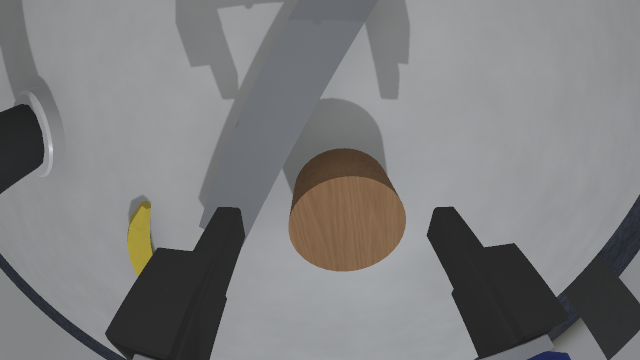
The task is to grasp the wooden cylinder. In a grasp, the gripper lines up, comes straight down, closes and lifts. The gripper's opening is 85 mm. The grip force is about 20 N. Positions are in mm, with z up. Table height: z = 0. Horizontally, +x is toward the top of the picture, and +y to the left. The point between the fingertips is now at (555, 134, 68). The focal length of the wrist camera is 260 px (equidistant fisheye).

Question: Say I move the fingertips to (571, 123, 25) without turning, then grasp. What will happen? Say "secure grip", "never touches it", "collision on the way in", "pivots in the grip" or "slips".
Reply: slips

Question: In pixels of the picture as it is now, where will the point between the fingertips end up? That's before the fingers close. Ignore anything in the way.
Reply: (353, 153)

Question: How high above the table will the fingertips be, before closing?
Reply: 25 mm

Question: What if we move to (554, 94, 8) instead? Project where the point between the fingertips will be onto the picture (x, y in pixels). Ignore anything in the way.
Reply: (392, 169)

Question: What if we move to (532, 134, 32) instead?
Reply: (333, 219)
